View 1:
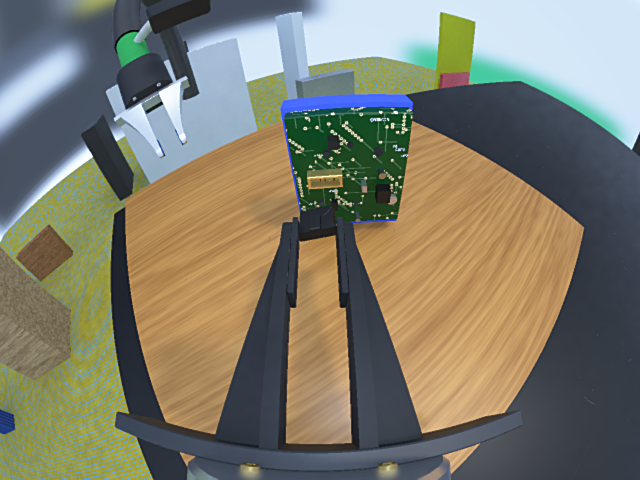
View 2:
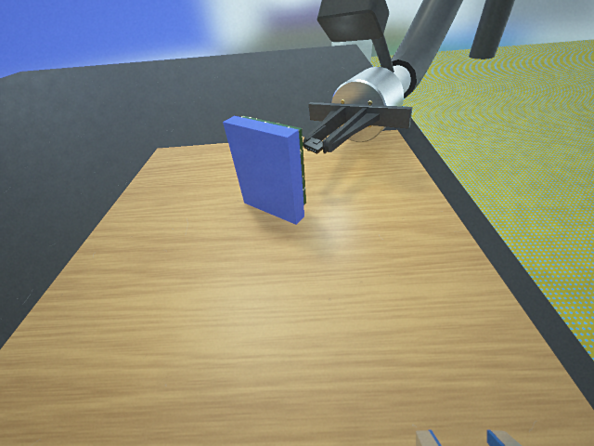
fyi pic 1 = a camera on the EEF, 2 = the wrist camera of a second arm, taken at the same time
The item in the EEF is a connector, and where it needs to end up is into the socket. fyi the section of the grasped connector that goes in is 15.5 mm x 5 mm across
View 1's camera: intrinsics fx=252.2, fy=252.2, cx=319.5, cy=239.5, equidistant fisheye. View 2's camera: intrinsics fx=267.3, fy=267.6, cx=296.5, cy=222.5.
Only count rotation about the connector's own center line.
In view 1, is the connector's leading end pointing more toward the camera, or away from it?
away
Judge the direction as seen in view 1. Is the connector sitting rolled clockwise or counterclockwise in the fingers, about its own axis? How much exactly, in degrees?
counterclockwise, 16°
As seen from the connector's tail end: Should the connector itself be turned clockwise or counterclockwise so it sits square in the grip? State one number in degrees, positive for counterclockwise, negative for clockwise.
-16
